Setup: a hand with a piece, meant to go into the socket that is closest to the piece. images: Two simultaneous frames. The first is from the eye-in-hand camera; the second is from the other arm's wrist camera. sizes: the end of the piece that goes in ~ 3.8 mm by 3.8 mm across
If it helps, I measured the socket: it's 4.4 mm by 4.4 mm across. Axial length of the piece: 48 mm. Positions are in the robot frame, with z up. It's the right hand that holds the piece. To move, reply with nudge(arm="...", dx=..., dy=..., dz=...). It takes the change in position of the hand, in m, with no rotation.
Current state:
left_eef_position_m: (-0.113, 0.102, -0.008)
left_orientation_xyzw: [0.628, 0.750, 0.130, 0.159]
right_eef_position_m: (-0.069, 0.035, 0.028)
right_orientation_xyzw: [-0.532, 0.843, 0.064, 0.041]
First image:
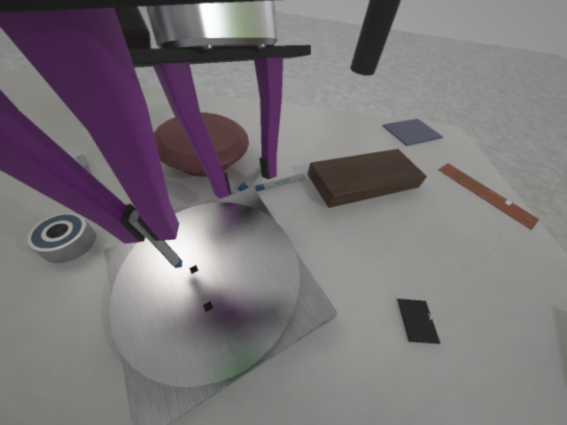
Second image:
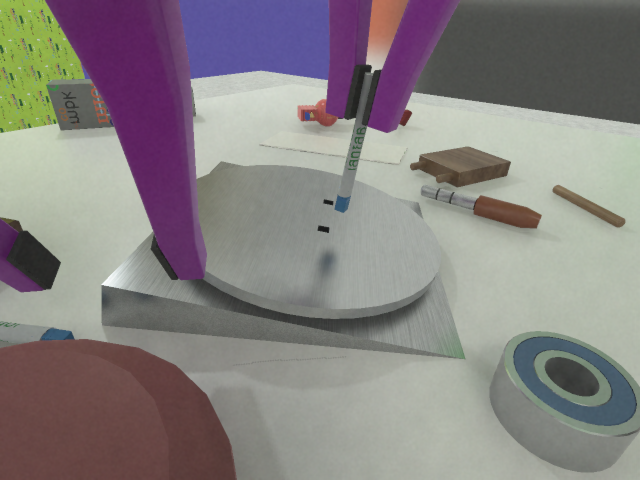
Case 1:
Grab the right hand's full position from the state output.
(-0.069, 0.035, 0.028)

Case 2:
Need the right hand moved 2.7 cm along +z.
nudge(arm="right", dx=0.000, dy=0.000, dz=0.027)
